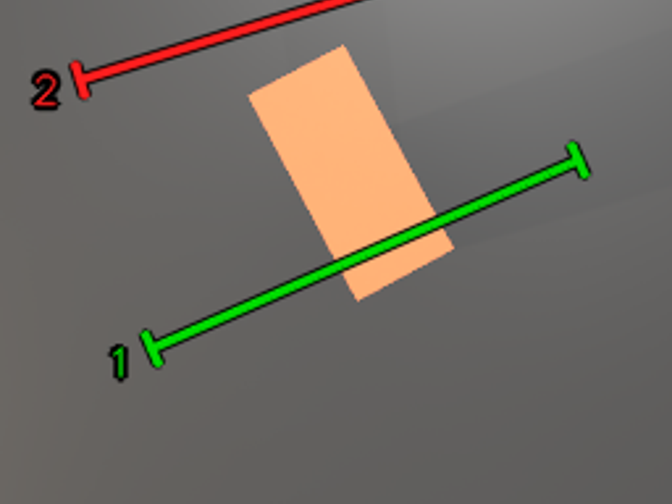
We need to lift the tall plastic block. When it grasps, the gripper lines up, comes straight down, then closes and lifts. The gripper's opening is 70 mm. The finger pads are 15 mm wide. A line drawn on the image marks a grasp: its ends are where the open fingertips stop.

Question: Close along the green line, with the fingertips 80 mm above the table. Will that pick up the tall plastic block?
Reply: Yes
